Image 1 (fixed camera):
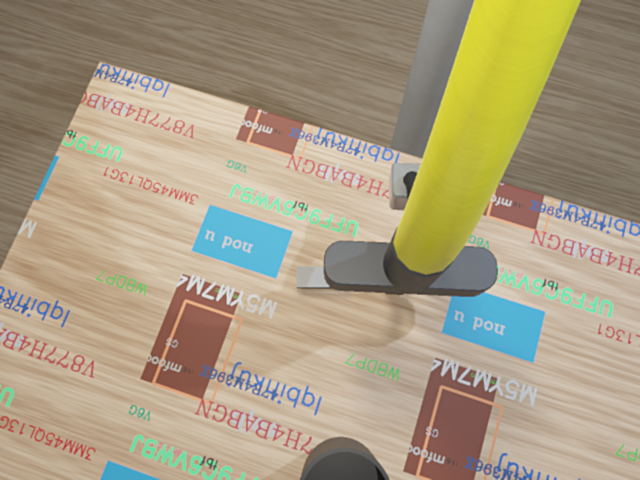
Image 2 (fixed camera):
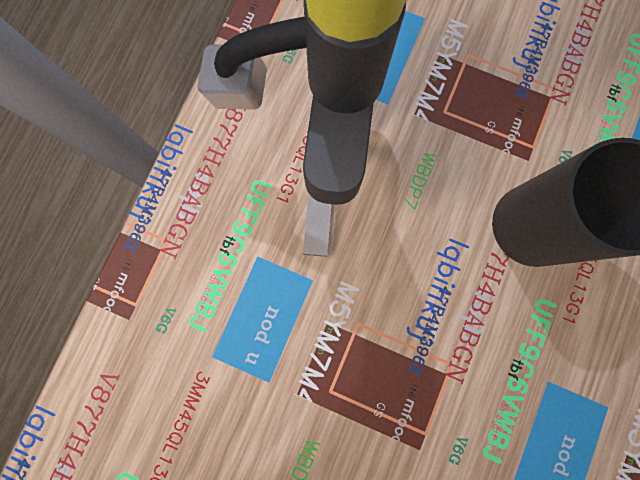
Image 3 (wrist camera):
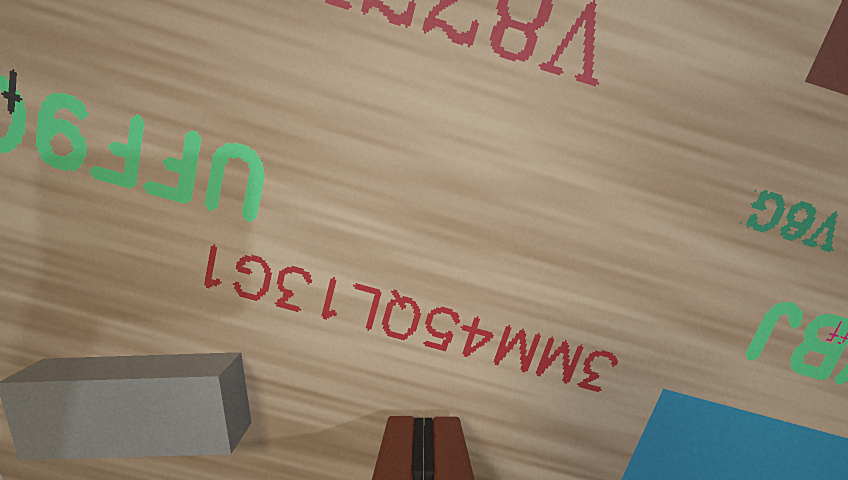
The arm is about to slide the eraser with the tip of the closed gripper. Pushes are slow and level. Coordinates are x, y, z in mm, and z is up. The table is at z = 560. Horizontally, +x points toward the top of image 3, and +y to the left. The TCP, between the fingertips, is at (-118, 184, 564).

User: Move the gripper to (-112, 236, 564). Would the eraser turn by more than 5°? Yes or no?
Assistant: No

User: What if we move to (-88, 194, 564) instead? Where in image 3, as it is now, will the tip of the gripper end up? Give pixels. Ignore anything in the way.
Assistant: (381, 317)
